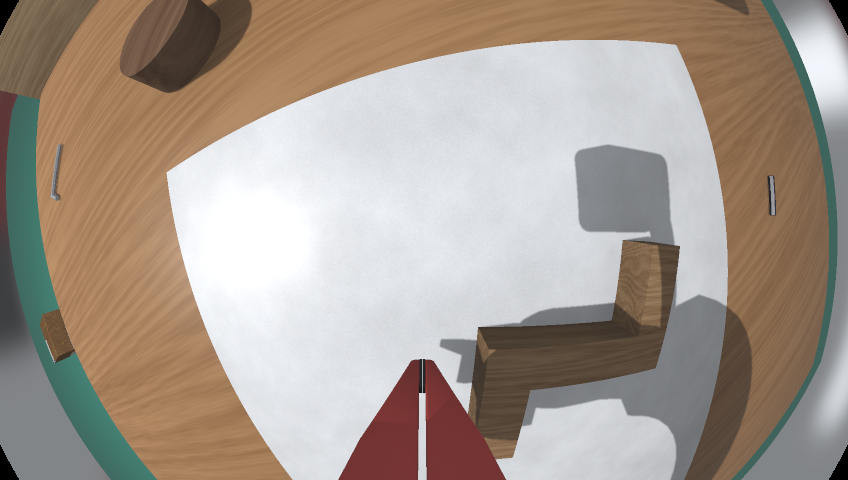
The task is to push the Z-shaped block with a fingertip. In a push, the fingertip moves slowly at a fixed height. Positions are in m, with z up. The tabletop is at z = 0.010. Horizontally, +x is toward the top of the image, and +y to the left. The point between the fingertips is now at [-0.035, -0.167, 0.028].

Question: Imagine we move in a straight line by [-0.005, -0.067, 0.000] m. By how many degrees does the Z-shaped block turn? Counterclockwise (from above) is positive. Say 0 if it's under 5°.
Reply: 0

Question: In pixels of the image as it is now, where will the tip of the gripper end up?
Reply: [569, 360]

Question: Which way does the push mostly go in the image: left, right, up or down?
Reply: right

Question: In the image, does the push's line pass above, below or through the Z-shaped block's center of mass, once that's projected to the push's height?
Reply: Through it
